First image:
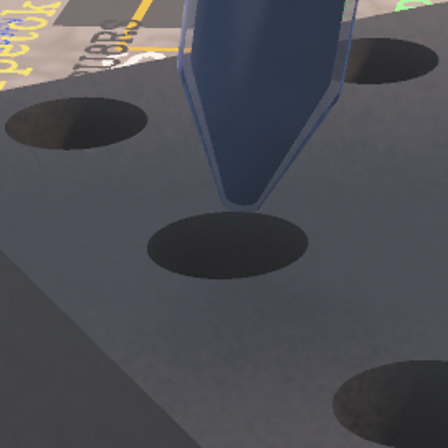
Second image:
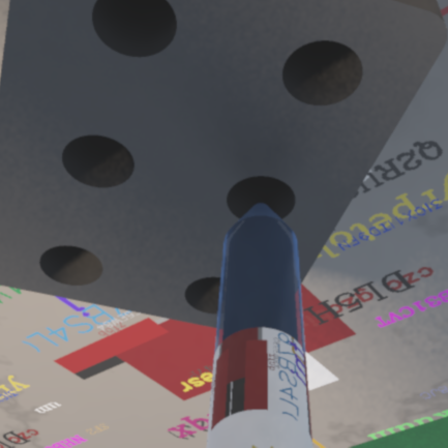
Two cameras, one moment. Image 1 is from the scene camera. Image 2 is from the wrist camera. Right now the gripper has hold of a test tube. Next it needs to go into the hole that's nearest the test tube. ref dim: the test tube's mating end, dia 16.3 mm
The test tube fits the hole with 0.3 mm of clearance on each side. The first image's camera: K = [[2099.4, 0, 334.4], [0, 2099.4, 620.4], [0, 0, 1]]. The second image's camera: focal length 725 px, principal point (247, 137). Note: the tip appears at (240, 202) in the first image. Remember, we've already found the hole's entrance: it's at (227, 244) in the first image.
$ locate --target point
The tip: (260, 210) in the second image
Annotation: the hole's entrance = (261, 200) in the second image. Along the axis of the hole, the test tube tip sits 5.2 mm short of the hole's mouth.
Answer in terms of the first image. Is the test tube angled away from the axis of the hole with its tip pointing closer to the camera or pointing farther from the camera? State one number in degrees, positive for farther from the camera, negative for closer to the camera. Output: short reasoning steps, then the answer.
If it were straight, the test tube would be seen about 67° from end-on
It's seen about 58° from end-on
Its rear end leans 67 - 58 = 9° closer to the camera, so its tip points farther from the camera
Answer: 9

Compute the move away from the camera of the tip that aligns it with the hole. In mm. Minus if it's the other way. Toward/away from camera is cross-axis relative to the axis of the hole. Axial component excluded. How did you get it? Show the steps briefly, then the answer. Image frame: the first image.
The first image: tip at (240, 202), hole at (227, 244)
The second image: tip at (260, 210), hole at (261, 200)
Let g be the gap along the axis, d the offset away from the first image's camera, and s the offset to the right in the first image
s ≈ 1.6 mm
In the first image it looks 4.1 mm out along the axis: 0.91 g + 0.41 d = 4.1
In the second image it looks -0.1 mm across the axis (right is positive): -0.7 d - 0.72 s = -0.1
Solving: g = 5.2 mm, d = -1.5 mm
Answer: 1.5

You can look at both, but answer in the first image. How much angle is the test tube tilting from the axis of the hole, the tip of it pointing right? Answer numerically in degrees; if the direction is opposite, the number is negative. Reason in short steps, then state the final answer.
Tip at (240, 202)
20 mm back along its center line: (267, 25)
If it were straight, that would be at (231, 9)
The difference has a component of 35.1 px right
At about 10.39 px/mm, that's 35.1 / 10.39 = 3.4 mm
Its rear end leans asin(3.4 / 20) = 10° that way, so its tip points left
Answer: -10

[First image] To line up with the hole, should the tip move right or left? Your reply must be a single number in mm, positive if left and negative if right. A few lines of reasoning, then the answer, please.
Tip at (240, 202), hole at (227, 244)
Gap along the axis ≈ 5.2 mm
Pushed straight in, it lands at (243, 249)
Its miss has a component of 15.1 px right
Scale that way ≈ 9.63 px/mm
Offset = 15.1 / 9.63 = 1.6 mm
Answer: 1.6
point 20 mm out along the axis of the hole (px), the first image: (217, 57)
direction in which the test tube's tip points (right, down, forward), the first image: [-0.16, 0.71, 0.68]
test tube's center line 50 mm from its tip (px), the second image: (260, 365)
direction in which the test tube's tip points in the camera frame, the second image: [0.02, -0.46, 0.89]
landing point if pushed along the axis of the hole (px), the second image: (260, 194)

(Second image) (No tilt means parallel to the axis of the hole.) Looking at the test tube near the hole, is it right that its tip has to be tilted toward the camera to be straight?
Yes
